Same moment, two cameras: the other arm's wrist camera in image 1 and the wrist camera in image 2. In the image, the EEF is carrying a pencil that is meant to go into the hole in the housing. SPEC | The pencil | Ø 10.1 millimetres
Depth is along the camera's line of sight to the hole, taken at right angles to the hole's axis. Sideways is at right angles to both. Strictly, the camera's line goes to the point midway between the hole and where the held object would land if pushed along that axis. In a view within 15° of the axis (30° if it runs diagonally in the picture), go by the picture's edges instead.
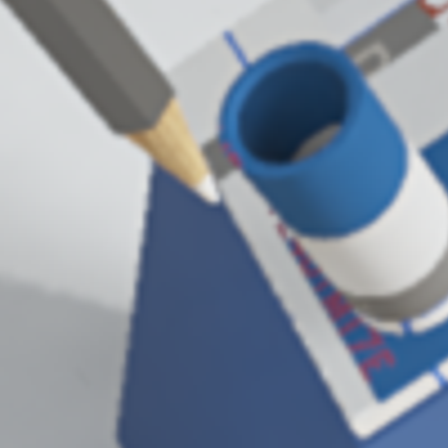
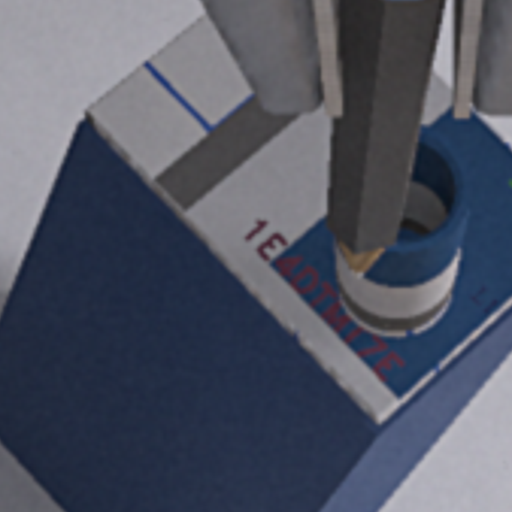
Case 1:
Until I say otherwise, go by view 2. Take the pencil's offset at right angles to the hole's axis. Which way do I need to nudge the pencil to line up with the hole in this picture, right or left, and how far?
Right, 5.9 mm
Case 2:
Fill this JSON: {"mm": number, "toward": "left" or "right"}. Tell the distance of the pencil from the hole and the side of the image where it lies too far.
{"mm": 5.9, "toward": "left"}
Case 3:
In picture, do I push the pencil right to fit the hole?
Yes
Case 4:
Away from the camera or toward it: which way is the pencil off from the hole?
toward
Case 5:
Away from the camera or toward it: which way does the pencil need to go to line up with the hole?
away
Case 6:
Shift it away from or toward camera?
Away
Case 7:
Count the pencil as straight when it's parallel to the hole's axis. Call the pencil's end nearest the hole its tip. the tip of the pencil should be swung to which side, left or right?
right
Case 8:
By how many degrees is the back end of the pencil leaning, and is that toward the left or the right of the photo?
2°, toward the right.
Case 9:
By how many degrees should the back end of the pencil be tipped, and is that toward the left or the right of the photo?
2°, toward the left.
